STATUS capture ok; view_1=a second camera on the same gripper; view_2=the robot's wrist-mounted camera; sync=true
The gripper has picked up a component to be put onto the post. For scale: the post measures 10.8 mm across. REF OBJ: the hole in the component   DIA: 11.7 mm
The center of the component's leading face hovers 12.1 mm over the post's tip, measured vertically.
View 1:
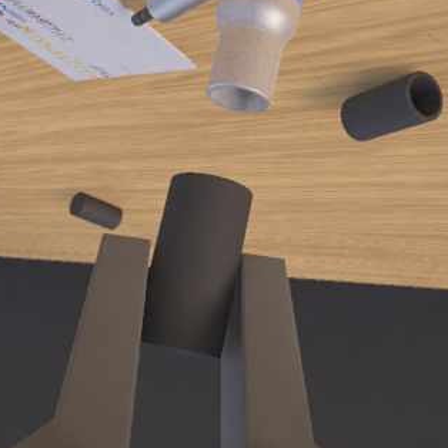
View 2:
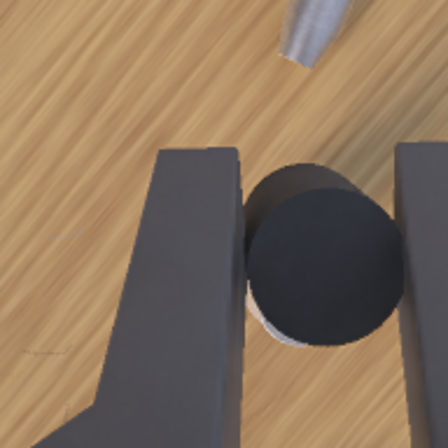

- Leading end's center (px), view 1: (212,186)
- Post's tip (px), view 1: (238,99)
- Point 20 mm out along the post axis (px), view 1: (212,215)
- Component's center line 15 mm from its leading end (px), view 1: (193,270)
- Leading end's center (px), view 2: (304,226)
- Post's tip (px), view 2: (301,304)
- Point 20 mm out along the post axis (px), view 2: (316,342)
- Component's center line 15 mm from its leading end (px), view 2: (315,246)
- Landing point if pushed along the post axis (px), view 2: (295,213)
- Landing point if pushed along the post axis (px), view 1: (226,123)

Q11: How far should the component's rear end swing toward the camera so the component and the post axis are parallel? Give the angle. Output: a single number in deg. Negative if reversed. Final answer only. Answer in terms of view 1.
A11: 0.4

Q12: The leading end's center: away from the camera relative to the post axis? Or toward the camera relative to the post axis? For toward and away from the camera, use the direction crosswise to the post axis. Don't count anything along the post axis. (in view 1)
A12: Away

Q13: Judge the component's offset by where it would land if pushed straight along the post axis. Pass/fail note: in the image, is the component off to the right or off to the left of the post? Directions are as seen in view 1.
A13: Off to the left

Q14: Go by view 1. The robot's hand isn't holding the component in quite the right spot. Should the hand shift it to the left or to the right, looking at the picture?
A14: It should shift it to the right.
